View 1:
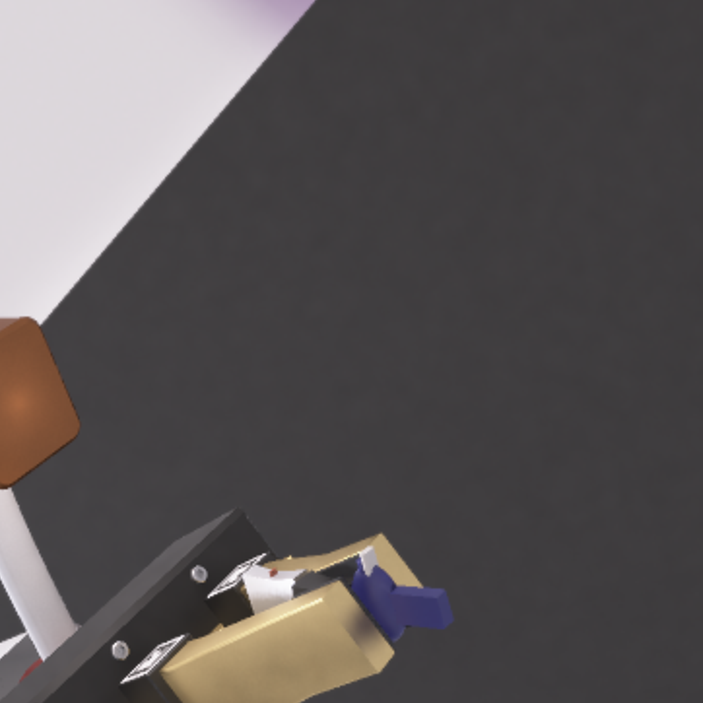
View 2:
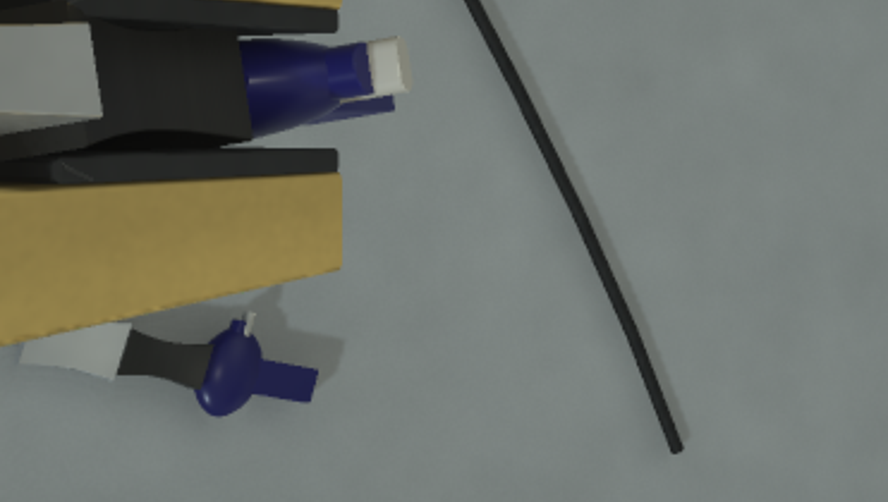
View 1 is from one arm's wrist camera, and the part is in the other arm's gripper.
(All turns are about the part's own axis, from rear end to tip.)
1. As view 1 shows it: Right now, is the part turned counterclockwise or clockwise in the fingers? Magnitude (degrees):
clockwise, 9 degrees
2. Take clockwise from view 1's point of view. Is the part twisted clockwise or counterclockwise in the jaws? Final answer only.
clockwise
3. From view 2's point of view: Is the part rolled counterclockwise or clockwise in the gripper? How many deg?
counterclockwise, 9 degrees
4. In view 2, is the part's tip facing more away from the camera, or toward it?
away
